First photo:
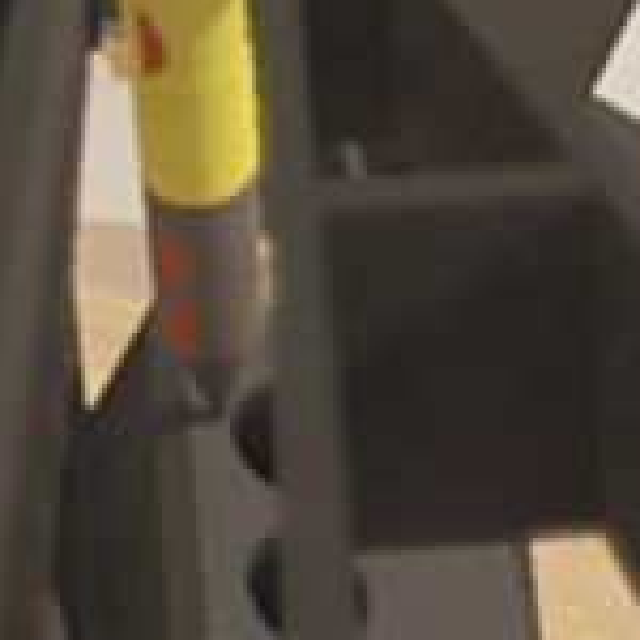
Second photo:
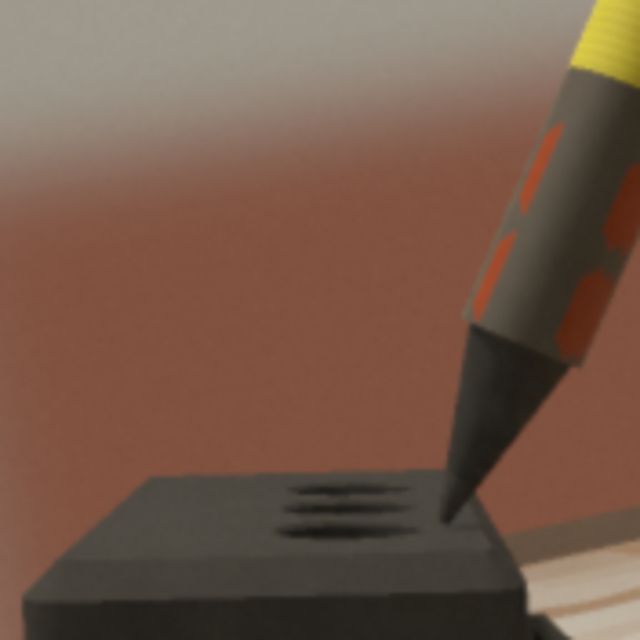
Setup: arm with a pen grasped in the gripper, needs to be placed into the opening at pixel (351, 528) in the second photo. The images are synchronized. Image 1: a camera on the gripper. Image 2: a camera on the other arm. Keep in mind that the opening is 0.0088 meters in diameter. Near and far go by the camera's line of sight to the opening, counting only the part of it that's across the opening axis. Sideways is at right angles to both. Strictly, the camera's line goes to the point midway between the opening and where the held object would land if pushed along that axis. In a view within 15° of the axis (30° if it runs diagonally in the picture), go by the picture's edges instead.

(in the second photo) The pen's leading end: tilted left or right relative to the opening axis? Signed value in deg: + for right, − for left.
-24.5
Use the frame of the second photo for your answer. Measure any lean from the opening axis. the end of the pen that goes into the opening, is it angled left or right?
left
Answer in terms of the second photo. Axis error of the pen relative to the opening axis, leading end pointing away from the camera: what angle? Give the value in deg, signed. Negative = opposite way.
0.7
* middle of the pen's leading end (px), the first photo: [219, 416]
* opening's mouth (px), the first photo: [288, 436]
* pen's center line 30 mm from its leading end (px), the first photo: [194, 128]
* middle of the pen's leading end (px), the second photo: [443, 522]
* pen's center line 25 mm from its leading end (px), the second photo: [613, 129]
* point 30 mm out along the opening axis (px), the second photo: [339, 16]
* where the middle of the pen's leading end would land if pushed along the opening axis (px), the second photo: [443, 527]
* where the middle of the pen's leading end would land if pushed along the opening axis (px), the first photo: [218, 419]
